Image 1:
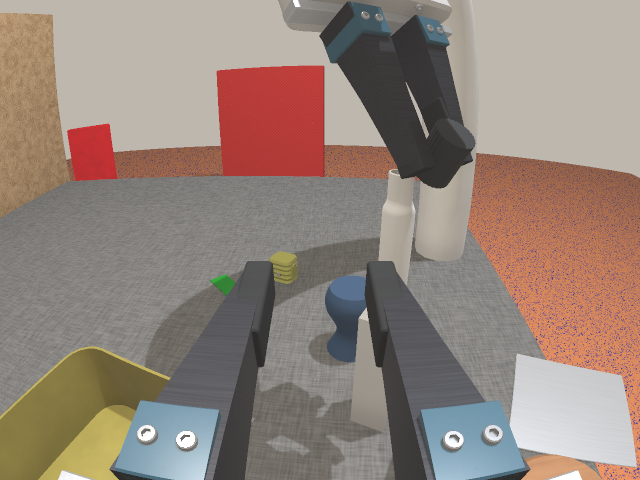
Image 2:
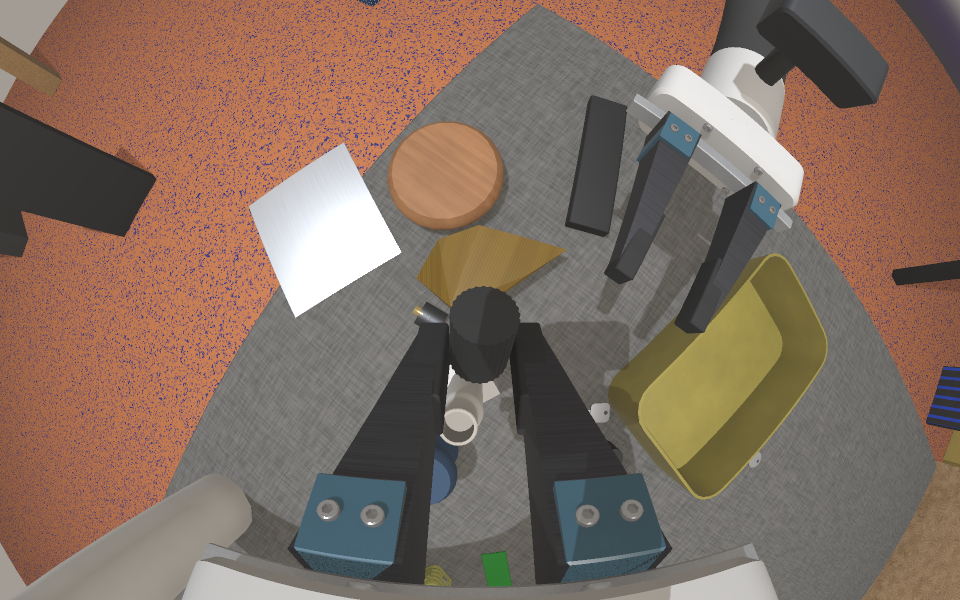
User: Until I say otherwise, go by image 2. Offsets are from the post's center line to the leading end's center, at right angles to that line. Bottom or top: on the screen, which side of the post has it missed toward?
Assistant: top
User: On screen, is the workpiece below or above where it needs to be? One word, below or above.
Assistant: above
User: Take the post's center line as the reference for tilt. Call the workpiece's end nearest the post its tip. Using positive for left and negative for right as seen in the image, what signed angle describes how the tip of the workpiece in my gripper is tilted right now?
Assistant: 4°
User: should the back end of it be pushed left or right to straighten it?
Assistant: left
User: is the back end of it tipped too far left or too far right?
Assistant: right
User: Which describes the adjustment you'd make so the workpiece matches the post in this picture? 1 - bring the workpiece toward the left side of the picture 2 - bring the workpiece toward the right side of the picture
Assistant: 1
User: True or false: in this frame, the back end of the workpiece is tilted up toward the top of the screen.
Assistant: True
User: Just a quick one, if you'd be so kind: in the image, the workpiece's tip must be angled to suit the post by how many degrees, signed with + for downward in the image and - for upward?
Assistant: -33°
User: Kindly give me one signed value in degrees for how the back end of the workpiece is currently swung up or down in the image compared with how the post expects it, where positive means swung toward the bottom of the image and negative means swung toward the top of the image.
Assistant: -33°
